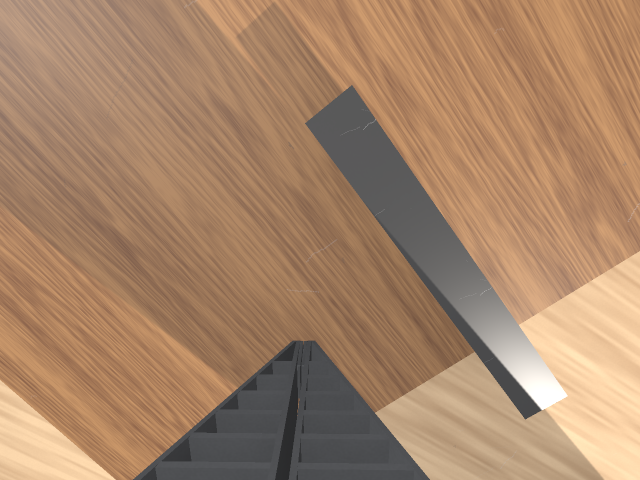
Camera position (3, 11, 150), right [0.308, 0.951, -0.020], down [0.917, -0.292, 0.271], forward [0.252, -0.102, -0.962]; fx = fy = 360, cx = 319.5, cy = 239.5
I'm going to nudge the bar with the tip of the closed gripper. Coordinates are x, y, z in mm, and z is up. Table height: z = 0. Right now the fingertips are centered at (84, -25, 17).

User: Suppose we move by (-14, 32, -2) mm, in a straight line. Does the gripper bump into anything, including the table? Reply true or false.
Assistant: false
